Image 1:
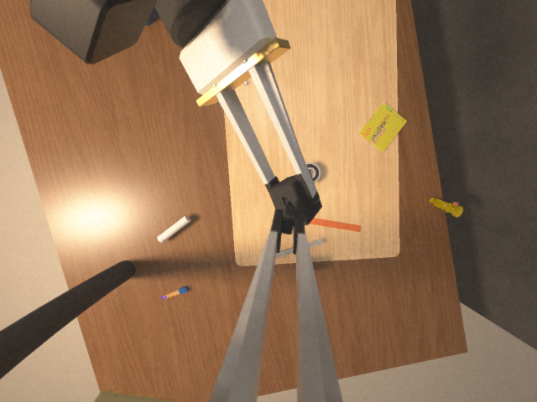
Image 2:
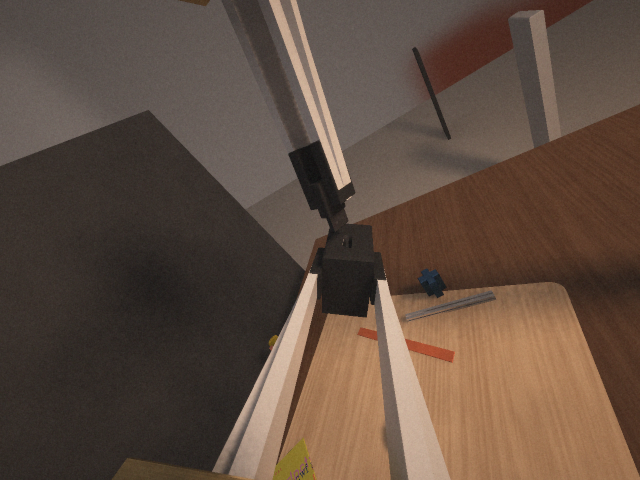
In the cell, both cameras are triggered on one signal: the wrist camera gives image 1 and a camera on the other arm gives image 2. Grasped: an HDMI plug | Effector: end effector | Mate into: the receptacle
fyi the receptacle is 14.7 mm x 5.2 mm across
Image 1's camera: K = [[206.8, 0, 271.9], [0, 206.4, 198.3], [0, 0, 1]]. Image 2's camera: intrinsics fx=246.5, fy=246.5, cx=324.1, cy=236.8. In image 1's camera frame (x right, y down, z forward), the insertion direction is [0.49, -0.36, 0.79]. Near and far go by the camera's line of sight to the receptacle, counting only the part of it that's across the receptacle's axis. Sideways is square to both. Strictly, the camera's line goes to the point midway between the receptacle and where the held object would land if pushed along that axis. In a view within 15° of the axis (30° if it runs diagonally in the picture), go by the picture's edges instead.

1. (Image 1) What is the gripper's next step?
Tilt the HDMI plug's back end 16.1° toward the top of the picture and 17.6° further from the camera, pivoting on its tip. Roll it 30.5° anticlockwise, as seen from its back end. Shift the HDMI plug 4.1 mm toward the top of the picture and 3.9 mm further from the camera. Then guide it straight in.
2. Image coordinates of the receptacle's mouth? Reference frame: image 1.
(287,204)
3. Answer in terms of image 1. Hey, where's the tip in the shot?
(289,208)
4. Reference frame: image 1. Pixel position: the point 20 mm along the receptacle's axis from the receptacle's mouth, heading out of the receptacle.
(276,213)
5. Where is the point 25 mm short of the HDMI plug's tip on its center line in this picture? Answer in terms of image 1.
(288,222)
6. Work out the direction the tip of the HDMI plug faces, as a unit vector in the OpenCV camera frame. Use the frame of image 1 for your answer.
[0.10, -0.37, 0.92]
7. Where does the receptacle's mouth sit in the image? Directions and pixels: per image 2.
(347,240)
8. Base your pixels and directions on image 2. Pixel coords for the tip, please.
(339,226)
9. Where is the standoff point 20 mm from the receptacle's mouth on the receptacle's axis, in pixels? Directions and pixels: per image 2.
(349,209)
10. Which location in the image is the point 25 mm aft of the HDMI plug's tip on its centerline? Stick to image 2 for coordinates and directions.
(323,185)
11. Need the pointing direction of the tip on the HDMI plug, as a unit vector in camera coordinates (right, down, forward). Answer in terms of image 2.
[0.35, 0.88, 0.32]
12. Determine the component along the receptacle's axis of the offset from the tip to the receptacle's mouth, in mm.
7.6 mm
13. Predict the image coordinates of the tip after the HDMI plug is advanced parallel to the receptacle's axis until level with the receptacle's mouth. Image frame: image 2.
(338,238)
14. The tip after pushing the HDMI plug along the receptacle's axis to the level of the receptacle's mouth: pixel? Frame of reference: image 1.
(292,205)
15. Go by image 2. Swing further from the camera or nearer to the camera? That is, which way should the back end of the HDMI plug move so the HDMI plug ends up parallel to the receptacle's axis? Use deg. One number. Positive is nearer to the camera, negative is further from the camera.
8.5
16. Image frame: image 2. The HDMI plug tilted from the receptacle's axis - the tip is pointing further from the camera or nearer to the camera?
nearer
